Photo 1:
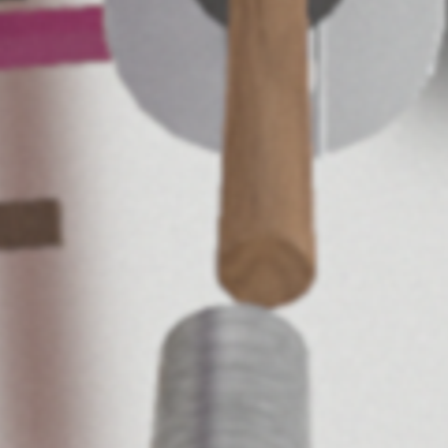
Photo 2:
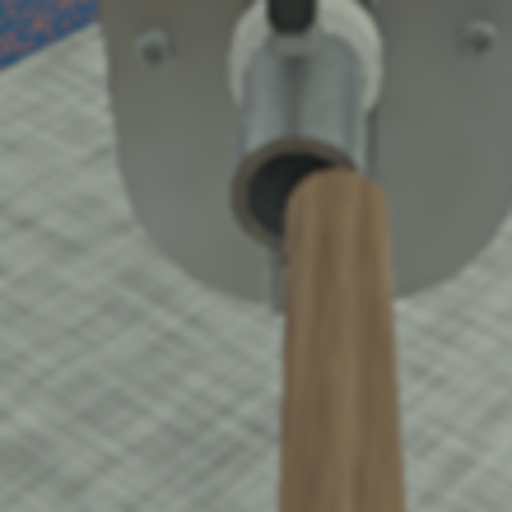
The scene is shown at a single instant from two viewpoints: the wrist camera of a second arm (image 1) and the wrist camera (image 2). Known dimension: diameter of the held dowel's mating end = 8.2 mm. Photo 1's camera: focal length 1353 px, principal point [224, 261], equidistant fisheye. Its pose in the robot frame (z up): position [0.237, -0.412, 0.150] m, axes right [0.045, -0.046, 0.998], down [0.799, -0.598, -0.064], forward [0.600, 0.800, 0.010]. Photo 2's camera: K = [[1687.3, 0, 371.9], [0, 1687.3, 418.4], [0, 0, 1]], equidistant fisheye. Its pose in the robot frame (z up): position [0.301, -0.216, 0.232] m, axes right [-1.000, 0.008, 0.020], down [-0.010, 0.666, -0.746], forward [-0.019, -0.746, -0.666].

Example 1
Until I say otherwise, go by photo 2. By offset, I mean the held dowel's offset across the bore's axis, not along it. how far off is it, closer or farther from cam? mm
closer, 2.6 mm

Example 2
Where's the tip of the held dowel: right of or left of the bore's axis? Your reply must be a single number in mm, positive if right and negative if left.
3.3

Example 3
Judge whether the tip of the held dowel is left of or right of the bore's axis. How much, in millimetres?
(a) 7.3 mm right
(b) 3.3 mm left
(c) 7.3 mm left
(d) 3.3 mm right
d
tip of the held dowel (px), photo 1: [265, 273]
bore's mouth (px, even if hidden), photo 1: [234, 362]
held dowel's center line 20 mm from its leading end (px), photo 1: [267, 136]
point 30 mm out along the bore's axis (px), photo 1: [242, 151]
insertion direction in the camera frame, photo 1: [-0.03, 0.60, -0.80]
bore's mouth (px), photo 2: [297, 196]
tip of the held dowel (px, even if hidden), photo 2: [337, 211]
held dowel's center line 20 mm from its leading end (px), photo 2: [339, 353]
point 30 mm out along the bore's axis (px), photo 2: [286, 410]
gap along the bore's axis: 6.6 mm
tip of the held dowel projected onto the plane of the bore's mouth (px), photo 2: [338, 171]
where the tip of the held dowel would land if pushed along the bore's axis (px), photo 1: [265, 327]
